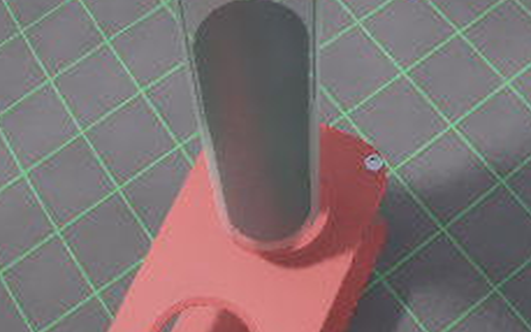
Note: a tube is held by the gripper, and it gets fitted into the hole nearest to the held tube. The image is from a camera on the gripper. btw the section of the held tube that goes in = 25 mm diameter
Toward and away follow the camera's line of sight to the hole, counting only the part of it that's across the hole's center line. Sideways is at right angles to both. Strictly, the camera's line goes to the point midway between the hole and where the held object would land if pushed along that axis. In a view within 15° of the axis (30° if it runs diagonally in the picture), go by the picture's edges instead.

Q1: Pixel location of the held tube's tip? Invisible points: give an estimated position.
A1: (268, 205)

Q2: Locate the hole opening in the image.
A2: (278, 202)

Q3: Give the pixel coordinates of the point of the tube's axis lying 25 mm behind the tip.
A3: (262, 156)

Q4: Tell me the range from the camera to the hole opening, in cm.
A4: 22.4 cm

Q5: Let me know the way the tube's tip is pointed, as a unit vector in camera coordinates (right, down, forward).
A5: [-0.10, 0.60, 0.79]

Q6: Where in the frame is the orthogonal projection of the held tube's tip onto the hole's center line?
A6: (271, 184)

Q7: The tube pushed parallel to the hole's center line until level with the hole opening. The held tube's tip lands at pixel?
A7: (275, 222)

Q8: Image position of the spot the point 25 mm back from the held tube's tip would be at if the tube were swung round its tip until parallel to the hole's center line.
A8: (254, 172)

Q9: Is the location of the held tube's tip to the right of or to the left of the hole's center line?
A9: left

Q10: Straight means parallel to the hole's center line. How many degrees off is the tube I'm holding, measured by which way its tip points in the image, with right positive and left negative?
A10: -7°

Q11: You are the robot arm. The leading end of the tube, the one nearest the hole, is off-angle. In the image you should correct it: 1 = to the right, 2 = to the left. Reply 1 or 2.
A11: 1

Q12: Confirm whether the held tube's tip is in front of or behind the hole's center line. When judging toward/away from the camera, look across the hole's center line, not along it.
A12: in front

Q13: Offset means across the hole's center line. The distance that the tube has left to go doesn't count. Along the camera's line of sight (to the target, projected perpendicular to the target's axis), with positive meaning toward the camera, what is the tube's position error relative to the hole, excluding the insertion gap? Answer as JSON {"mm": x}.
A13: {"mm": 5}

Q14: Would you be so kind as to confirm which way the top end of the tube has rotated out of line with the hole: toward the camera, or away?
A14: Away

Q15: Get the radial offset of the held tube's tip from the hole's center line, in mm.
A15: 5 mm
